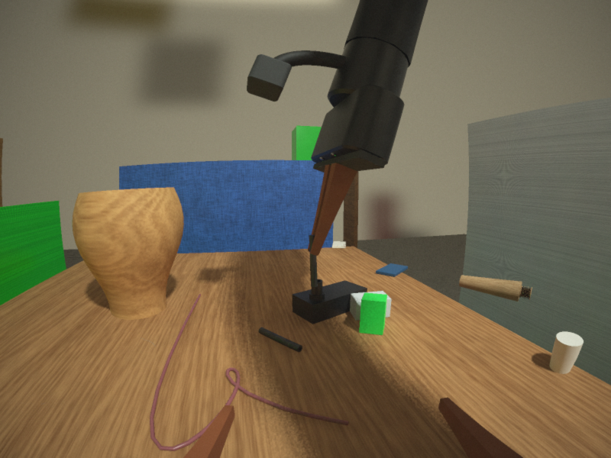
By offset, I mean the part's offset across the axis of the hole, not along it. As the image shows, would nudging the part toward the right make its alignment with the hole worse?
No
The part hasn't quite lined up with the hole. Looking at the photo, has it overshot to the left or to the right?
It has overshot to the left.
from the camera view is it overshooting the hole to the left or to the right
to the left
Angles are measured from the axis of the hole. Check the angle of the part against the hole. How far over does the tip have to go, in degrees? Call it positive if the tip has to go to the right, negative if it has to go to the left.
-2°
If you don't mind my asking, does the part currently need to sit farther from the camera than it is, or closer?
farther
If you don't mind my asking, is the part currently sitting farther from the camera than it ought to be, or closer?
closer
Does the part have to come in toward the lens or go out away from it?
out
